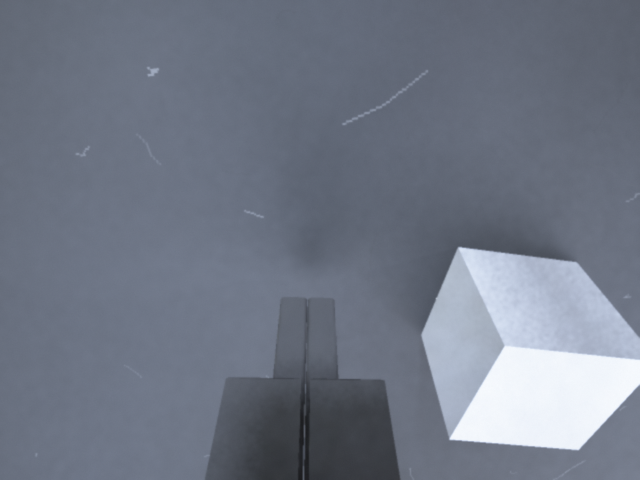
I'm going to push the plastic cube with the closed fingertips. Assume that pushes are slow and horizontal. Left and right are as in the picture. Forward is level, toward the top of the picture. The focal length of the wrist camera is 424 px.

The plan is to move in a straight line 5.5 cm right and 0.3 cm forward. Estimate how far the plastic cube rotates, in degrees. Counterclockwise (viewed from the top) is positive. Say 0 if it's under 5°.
-17

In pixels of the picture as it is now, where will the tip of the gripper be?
(480, 300)

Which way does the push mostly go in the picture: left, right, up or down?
right

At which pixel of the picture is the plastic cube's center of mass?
(516, 345)

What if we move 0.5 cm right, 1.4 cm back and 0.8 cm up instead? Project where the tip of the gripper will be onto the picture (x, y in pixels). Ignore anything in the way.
(324, 358)

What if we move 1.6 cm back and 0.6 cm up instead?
(307, 356)
